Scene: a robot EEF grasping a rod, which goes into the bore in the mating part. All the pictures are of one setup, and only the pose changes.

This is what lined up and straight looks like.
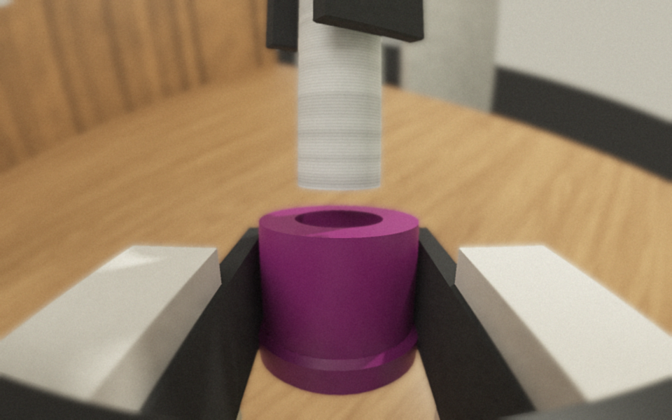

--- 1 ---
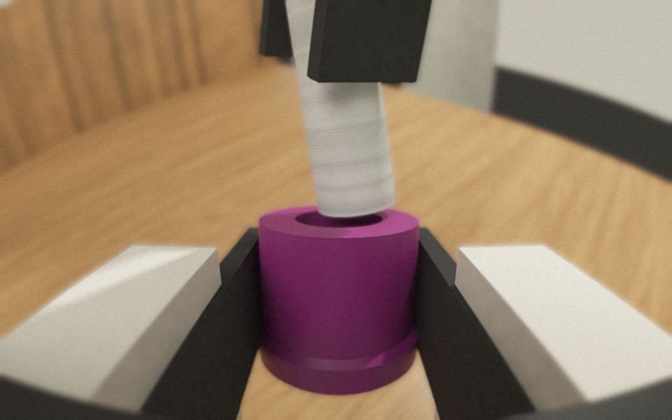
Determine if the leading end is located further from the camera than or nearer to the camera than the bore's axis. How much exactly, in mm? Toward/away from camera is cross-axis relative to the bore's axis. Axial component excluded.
Further, 4.5 mm
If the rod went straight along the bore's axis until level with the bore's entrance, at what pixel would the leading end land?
(356, 213)
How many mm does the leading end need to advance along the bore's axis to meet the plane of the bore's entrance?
1.9 mm

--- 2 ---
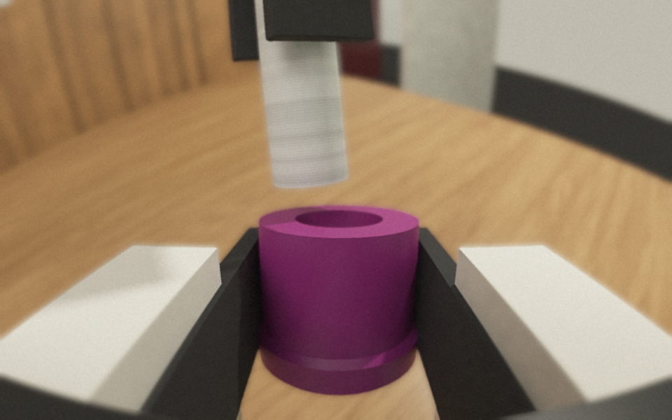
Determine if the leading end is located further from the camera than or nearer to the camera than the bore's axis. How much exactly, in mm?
Further, 7.6 mm
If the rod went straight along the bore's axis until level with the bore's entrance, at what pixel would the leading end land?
(311, 210)
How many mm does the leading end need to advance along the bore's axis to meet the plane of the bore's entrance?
6.4 mm

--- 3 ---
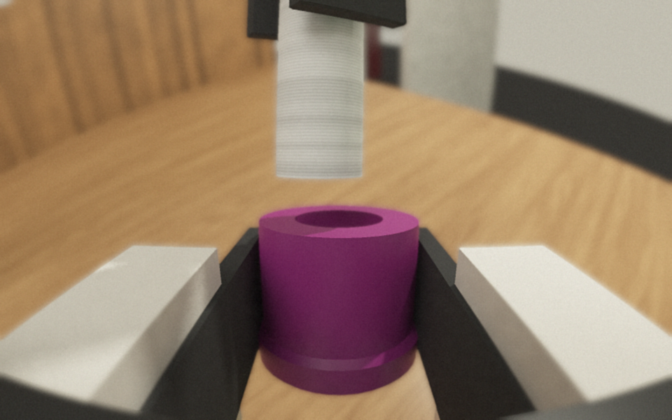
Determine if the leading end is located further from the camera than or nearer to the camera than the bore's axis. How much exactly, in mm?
Nearer, 2.6 mm
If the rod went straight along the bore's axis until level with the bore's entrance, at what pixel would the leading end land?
(319, 220)
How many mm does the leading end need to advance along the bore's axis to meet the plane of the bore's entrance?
8.2 mm

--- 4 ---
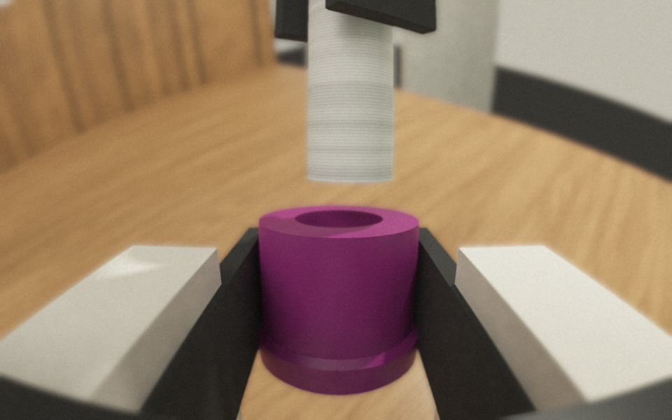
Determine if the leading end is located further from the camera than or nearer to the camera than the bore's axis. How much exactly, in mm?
Nearer, 1.5 mm
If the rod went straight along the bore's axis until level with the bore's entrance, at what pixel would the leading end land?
(349, 219)
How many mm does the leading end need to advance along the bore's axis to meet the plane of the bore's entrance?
7.7 mm

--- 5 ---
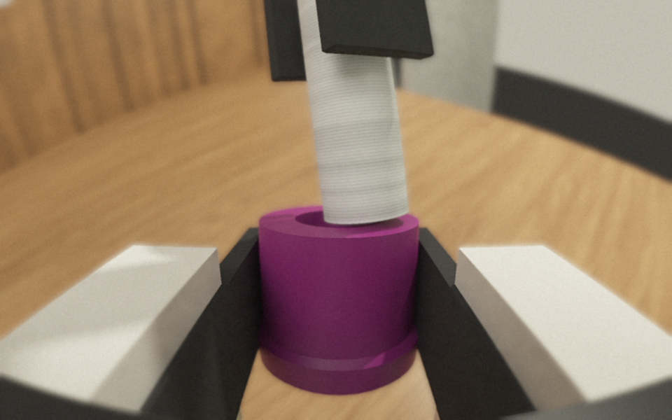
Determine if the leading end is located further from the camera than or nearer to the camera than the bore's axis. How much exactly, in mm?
Nearer, 2.2 mm
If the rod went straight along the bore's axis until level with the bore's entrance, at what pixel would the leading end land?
(366, 220)
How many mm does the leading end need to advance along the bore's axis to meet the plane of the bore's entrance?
1.2 mm

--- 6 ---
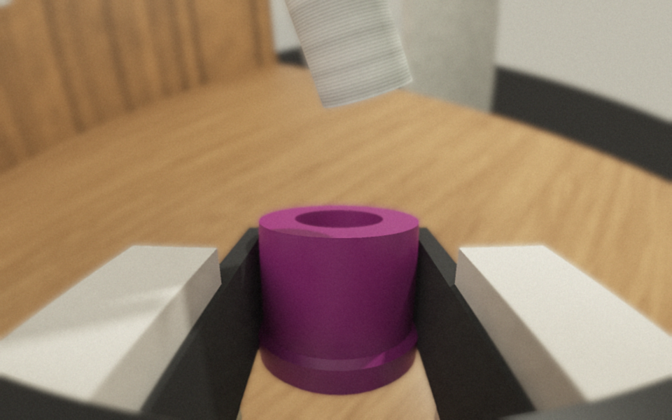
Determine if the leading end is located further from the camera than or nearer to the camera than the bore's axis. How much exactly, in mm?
Nearer, 7.7 mm
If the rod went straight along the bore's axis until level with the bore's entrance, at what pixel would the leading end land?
(365, 227)
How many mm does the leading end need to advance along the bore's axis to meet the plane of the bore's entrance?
22.5 mm

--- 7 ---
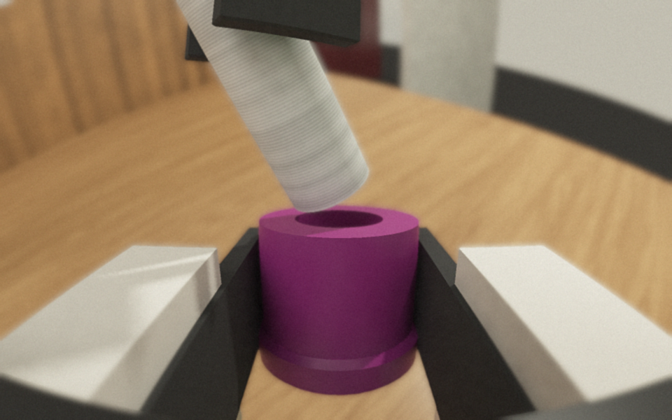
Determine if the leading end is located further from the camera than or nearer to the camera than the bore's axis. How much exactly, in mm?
Nearer, 1.2 mm
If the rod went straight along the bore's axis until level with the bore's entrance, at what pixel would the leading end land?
(329, 219)
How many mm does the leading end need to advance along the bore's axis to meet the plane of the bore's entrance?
6.4 mm
